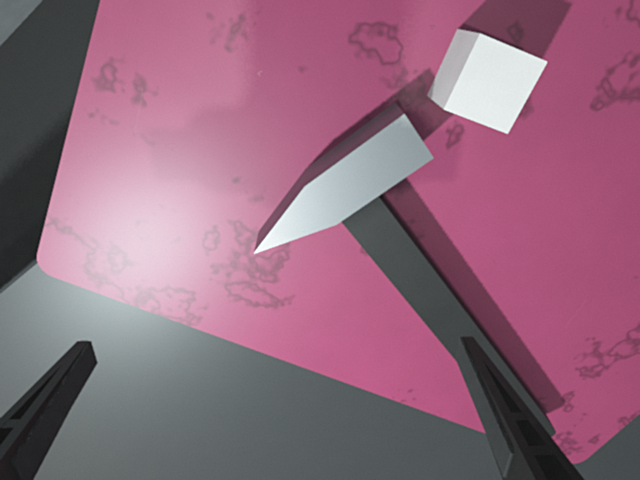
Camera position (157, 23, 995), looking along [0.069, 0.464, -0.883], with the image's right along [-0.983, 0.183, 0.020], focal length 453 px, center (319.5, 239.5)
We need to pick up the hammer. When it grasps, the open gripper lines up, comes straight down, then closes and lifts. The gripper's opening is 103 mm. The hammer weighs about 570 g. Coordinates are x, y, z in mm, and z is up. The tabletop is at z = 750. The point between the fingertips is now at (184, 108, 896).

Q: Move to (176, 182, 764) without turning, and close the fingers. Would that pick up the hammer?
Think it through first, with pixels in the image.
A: Open fingertips: (247, 293) and (413, 291)
Their height above the table: 14 mm
Way in: a finger hits the hammer at (417, 292).
Answer: No

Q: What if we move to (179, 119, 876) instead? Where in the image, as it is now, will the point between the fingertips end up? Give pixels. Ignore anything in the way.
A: (303, 332)

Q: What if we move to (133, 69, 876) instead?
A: (428, 166)

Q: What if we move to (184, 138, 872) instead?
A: (300, 365)
